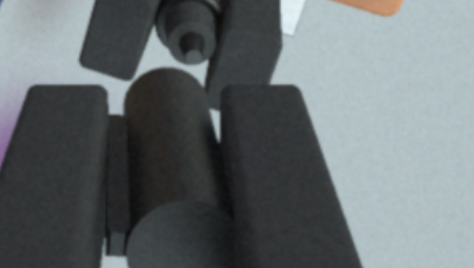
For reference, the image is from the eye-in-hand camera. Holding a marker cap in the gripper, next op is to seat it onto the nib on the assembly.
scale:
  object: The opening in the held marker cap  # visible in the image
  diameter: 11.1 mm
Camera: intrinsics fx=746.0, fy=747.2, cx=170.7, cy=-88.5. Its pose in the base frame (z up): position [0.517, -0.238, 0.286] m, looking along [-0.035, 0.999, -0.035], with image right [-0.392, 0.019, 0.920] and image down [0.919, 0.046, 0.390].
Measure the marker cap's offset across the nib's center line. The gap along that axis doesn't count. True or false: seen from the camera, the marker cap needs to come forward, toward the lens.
False
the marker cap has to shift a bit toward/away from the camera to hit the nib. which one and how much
away, 3.3 mm
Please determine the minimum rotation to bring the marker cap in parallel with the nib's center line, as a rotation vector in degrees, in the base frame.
[1, 1, 3]
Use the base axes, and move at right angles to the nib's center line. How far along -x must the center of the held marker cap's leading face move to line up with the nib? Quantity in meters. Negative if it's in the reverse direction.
-0.0002
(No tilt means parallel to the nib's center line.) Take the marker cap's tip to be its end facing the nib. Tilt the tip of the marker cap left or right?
Right
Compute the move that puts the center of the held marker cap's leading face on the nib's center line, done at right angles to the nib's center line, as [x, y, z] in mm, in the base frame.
[0.2, 1.2, 6.3]
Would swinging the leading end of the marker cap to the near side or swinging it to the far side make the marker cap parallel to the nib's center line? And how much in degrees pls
2° to the near side
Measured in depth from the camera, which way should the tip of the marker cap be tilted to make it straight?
Toward the camera
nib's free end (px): [193, 57]
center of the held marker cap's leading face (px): [165, 105]
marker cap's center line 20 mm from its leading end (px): [175, 179]
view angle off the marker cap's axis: 28°
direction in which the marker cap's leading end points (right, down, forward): [-0.07, -0.23, 0.97]
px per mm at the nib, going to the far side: 4.9
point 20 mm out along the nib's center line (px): [201, 116]
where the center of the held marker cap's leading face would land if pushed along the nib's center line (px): [162, 44]
